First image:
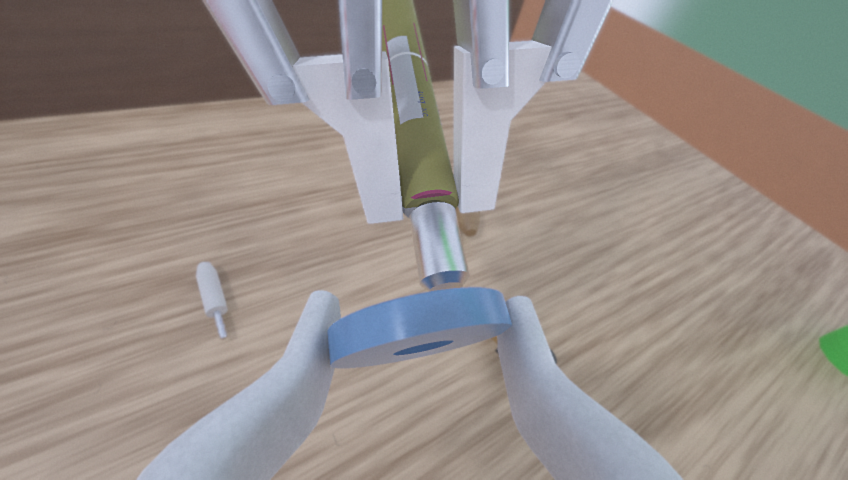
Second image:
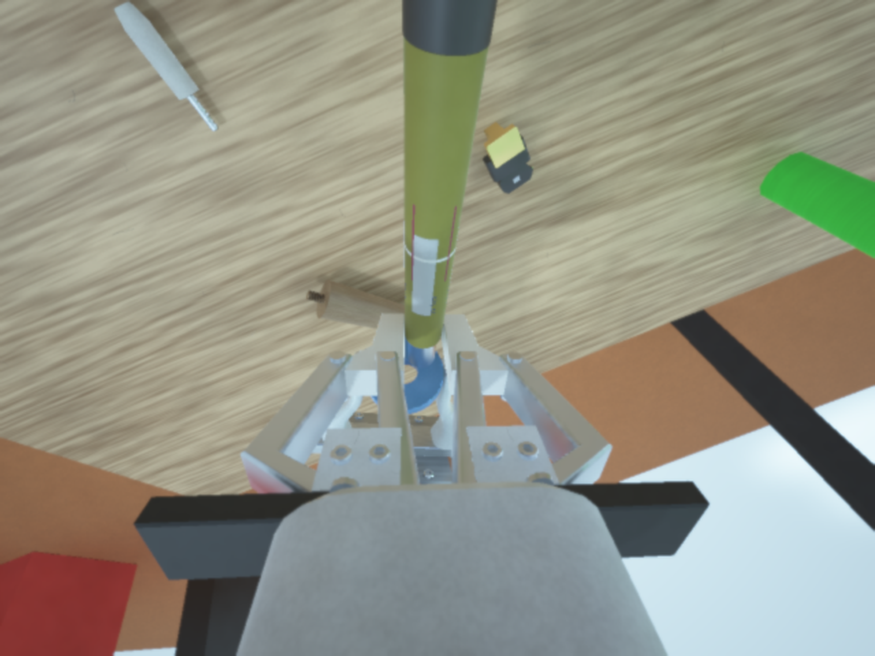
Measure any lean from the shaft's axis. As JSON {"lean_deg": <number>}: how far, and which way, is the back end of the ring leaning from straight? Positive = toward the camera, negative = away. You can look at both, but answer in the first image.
{"lean_deg": -3}
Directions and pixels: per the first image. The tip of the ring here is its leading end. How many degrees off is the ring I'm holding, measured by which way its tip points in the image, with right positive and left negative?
-3°
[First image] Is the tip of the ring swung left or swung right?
It's swung left.
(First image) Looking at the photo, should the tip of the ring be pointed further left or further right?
It should be pointed further right.
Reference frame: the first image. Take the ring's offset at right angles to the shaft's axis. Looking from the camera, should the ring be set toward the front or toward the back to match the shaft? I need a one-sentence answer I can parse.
It should be set toward the back.
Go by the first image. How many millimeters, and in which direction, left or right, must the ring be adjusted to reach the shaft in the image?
7 mm, right
